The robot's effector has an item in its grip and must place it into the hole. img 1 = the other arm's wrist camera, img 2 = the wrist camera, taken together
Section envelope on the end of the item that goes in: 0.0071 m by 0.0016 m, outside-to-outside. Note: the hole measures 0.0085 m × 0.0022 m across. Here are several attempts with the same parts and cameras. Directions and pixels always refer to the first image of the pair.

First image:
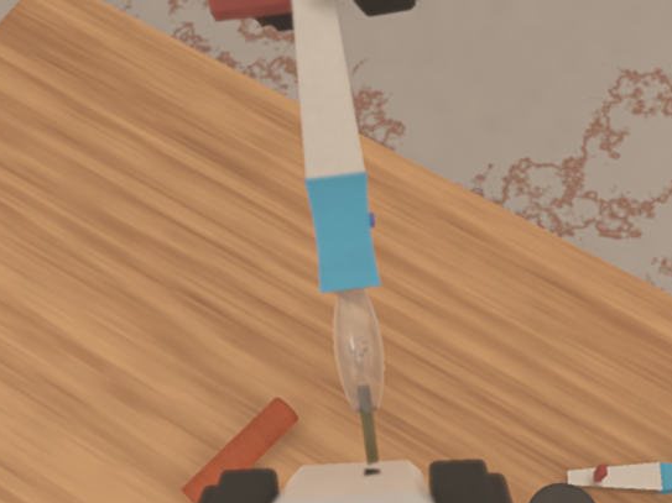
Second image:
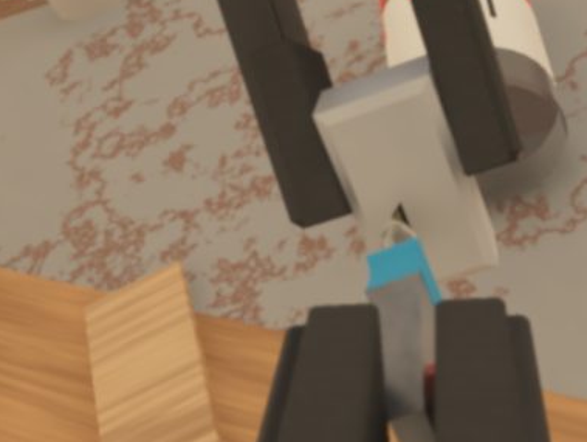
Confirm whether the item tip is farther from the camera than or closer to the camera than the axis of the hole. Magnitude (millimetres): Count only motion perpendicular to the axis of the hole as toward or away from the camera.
Closer, 0.1 mm
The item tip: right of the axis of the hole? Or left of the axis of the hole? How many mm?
Right, 0.2 mm
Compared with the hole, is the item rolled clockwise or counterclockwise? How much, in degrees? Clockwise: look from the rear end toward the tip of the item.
0°
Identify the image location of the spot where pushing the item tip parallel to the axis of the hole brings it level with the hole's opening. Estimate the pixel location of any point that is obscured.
x=373, y=471
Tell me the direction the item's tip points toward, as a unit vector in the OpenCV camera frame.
[0.12, 0.98, 0.17]

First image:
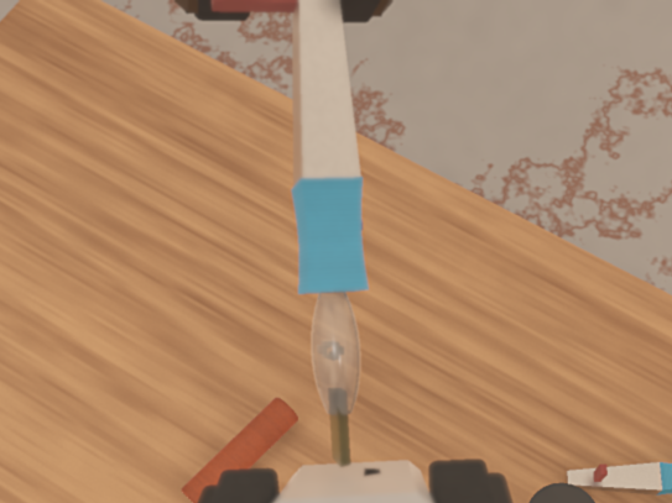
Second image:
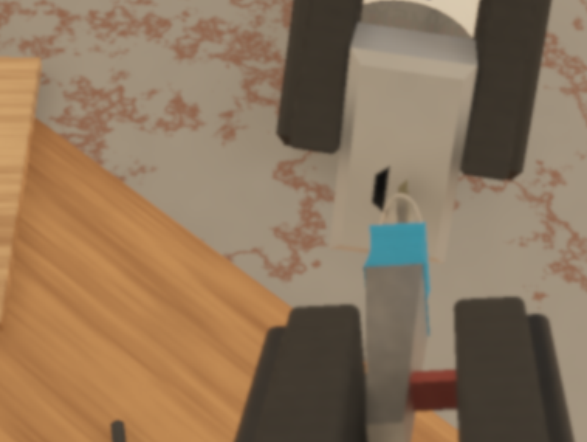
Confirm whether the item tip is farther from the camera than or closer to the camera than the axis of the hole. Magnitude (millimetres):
Farther, 0.7 mm
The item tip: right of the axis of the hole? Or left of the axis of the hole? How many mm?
Left, 4.0 mm
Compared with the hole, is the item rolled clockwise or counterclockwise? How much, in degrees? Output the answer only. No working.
Counterclockwise, 12°
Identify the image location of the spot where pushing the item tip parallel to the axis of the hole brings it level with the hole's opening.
x=342, y=472
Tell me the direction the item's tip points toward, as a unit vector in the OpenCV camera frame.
[0.05, 0.99, 0.16]
